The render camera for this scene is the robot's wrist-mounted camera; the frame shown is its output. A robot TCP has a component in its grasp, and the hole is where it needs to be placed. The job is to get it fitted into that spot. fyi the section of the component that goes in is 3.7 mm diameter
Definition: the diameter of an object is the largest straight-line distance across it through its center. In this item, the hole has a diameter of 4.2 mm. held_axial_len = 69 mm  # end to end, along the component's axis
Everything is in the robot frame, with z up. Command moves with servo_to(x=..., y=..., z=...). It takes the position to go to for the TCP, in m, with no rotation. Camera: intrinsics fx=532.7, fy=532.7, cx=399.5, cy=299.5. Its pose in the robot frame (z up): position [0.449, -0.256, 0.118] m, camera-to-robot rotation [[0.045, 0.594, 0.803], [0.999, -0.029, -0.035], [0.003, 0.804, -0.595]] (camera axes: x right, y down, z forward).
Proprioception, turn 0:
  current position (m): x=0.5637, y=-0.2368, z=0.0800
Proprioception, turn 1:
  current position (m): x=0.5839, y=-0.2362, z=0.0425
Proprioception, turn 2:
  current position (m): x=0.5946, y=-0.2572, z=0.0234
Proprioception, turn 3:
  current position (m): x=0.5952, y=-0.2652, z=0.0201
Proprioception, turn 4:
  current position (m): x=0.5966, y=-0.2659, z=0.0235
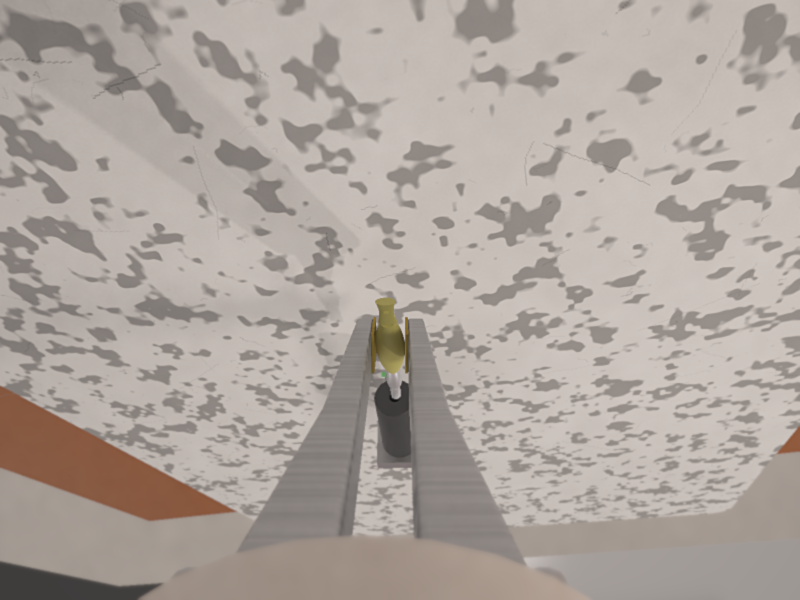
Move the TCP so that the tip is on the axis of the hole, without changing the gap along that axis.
servo_to(x=0.5966, y=-0.2670, z=0.0194)
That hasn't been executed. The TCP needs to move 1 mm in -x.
servo_to(x=0.5956, y=-0.2659, z=0.0235)
